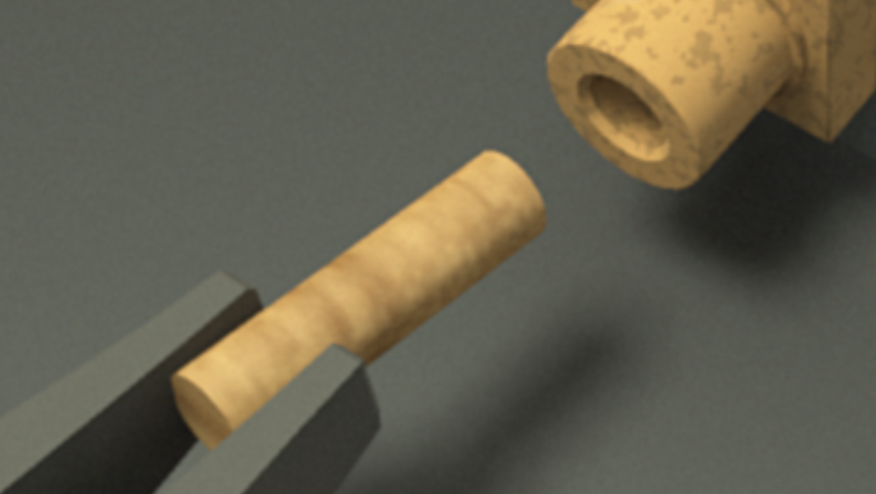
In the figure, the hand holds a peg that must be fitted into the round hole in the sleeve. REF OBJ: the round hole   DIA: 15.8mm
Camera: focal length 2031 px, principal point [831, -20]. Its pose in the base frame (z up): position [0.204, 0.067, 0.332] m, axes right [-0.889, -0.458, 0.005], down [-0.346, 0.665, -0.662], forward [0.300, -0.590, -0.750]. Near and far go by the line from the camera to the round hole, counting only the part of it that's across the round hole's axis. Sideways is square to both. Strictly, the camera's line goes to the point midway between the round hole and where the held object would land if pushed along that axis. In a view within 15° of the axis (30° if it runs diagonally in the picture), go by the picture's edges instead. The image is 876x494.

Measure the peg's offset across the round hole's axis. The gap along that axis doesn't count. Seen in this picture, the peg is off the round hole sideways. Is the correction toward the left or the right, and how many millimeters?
Toward the right, 4.6 mm
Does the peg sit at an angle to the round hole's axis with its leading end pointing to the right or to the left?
right
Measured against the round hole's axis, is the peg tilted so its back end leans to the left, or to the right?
left
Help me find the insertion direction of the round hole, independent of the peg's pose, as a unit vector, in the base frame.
[-0.11, -0.99, 0.00]
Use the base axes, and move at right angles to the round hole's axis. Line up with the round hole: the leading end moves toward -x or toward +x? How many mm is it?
5.3 mm -x
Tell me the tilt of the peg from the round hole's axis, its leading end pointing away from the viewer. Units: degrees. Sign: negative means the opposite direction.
4
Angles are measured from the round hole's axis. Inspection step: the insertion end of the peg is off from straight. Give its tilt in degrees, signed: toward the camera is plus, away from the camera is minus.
-4°
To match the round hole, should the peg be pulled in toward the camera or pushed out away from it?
Pulled in
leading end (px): [511, 193]
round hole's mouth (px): [622, 117]
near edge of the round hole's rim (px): [638, 101]
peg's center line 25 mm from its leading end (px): [389, 284]
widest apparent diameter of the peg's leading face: 99 px
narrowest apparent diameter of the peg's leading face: 45 px
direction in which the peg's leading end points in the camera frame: [0.64, -0.48, 0.61]
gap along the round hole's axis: 21.6 mm
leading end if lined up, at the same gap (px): [538, 208]
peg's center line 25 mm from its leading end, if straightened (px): [404, 306]
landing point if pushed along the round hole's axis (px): [596, 103]
